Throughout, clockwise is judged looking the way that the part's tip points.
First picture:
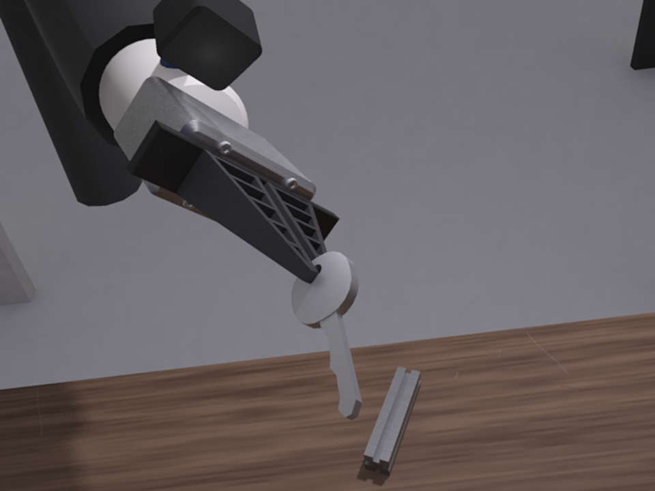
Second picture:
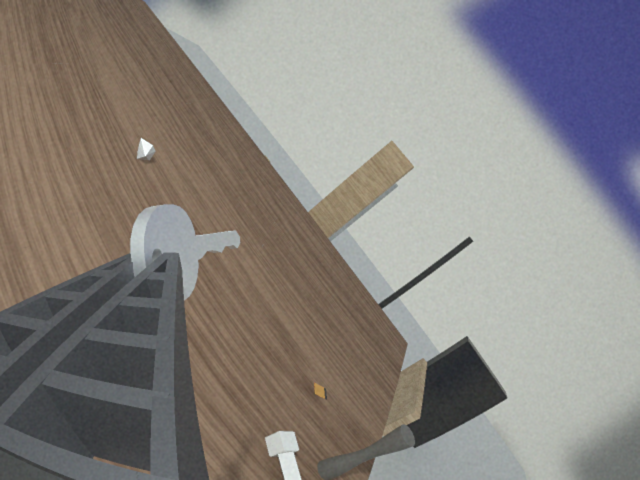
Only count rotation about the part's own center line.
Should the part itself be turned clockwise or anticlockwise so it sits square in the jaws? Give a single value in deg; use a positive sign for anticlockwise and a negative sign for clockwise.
-5
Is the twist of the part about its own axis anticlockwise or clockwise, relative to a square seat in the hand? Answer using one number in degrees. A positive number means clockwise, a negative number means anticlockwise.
-5
